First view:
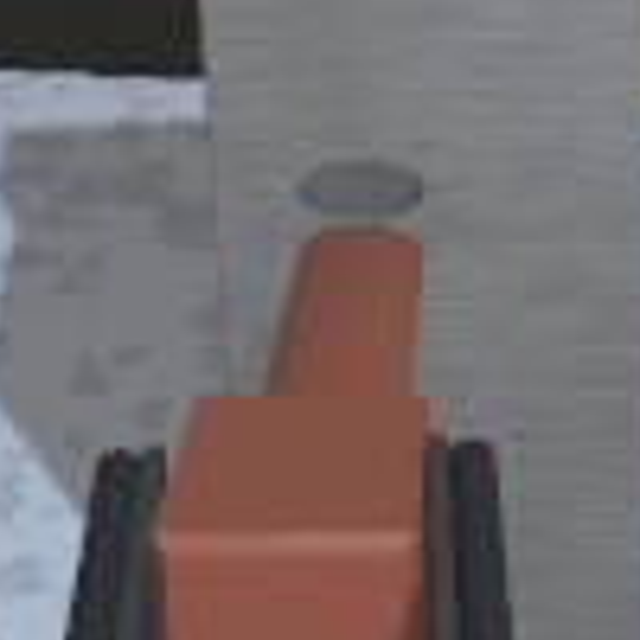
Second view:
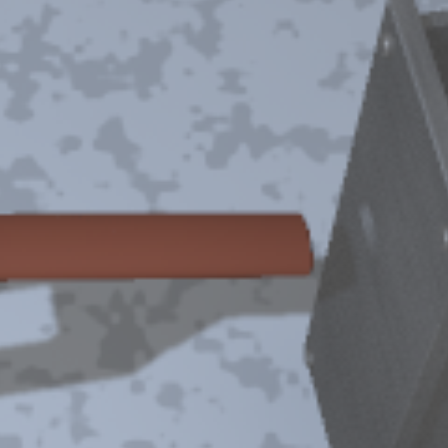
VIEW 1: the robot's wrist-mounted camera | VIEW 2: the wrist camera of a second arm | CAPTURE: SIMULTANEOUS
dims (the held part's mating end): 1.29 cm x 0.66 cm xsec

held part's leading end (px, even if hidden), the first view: (362, 252)
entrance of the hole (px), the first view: (361, 191)
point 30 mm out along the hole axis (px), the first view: (362, 336)
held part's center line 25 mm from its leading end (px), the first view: (347, 333)
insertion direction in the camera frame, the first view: [0.01, -0.42, 0.91]
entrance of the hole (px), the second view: (369, 230)
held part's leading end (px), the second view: (305, 244)
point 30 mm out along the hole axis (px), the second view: (205, 257)
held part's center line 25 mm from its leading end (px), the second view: (171, 245)
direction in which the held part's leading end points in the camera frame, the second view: [0.97, -0.04, 0.23]
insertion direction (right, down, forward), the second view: [0.98, -0.17, 0.07]
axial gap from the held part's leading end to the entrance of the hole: 11.7 mm
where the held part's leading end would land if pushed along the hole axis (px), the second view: (369, 233)
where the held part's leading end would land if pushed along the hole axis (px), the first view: (362, 199)

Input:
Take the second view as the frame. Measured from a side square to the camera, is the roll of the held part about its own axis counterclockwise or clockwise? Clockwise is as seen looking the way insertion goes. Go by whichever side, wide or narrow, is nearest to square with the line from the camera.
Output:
counterclockwise

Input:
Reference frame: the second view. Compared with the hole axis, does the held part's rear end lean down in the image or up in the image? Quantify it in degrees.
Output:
8° up

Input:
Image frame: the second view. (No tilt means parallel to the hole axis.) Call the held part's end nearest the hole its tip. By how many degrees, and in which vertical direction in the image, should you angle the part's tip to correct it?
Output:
8° up

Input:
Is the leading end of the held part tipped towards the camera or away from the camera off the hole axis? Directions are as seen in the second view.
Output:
away

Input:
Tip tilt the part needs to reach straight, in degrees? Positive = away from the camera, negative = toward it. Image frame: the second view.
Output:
-9°

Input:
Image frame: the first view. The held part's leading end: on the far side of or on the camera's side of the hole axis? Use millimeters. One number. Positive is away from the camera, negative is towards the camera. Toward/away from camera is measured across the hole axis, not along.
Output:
1.0
